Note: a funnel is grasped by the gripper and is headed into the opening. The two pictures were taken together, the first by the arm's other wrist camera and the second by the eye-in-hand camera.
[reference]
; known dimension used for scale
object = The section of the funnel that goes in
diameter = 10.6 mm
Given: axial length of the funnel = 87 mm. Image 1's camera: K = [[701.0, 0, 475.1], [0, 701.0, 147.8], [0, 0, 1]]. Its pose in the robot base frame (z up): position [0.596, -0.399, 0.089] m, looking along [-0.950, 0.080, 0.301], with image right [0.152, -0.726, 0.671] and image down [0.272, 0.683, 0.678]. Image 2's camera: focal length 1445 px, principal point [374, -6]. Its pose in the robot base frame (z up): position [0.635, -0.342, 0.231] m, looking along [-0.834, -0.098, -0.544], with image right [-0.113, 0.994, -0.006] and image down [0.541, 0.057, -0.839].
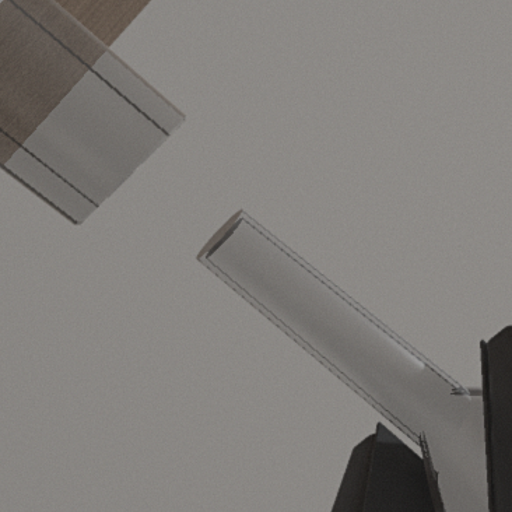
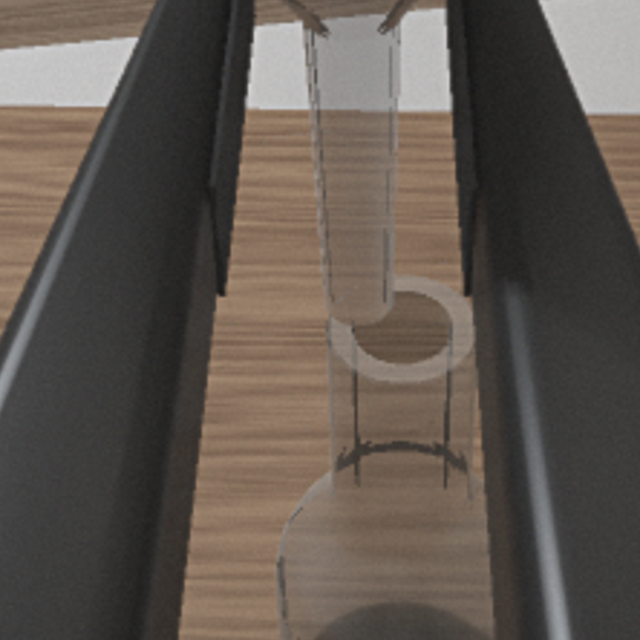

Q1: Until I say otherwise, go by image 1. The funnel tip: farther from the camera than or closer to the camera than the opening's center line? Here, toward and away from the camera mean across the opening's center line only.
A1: closer
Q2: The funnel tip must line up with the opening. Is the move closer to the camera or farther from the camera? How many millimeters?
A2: farther, 10.0 mm
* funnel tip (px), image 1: [219, 233]
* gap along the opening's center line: 13.1 mm
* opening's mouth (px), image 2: [402, 326]
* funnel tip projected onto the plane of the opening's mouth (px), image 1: [138, 167]
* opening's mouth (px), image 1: [135, 170]
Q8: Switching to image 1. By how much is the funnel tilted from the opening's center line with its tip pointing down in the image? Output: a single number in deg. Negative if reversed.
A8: 0
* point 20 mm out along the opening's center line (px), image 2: [403, 213]
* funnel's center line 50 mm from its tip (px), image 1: [475, 443]
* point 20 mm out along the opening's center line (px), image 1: [246, 261]
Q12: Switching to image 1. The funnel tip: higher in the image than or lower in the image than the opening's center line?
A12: higher
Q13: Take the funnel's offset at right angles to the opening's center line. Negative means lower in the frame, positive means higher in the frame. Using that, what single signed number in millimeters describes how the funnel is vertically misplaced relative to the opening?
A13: +0.6 mm
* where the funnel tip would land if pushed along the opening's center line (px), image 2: [359, 374]
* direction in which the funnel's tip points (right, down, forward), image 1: [-0.68, -0.68, -0.29]
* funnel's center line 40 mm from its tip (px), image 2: [352, 36]
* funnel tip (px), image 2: [358, 300]
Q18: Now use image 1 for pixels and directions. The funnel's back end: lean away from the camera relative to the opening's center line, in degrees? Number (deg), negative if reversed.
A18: -1
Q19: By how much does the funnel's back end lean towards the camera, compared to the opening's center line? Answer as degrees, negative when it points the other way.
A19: 1
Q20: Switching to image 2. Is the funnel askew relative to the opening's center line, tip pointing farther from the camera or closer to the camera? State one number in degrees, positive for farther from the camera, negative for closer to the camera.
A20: 0
